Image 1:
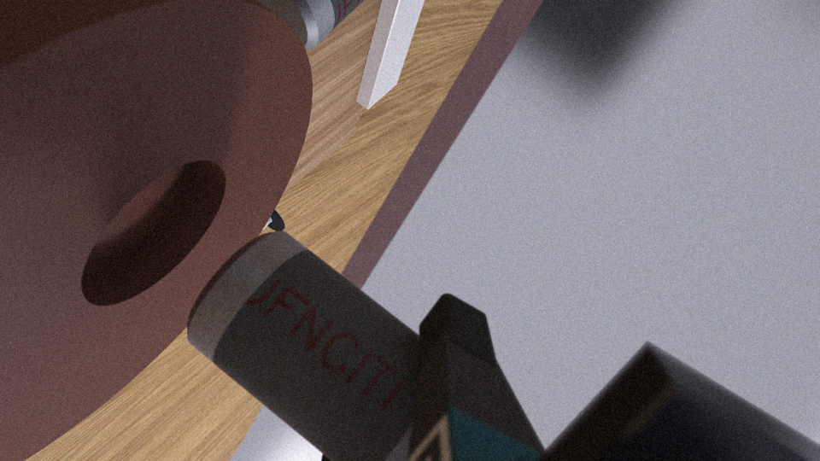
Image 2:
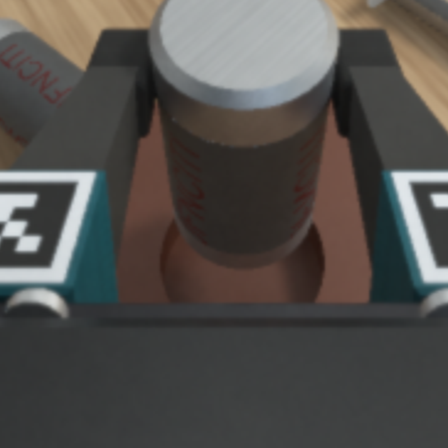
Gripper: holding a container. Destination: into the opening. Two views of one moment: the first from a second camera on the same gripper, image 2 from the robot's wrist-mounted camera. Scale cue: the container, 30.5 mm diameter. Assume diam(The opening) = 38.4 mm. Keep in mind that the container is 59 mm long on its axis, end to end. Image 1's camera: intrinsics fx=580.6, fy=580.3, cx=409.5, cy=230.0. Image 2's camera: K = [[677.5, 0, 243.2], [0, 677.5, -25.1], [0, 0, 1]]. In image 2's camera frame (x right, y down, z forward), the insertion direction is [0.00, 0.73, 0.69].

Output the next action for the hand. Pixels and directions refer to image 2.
Shift the container 3.5 mm towards the camera. Then push it straight in.
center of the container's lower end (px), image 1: (234, 281)
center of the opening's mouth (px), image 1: (160, 233)
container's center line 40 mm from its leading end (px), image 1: (380, 398)
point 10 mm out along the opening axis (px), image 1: (196, 262)
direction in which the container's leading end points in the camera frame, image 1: [-0.79, -0.60, 0.12]
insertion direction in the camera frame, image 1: [-0.79, -0.60, 0.11]
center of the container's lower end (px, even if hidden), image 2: (243, 203)
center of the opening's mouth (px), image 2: (242, 255)
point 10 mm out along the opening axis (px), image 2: (242, 236)
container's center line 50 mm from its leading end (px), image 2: (243, 57)
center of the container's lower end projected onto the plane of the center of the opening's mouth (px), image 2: (243, 241)
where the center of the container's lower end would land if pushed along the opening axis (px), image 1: (171, 231)
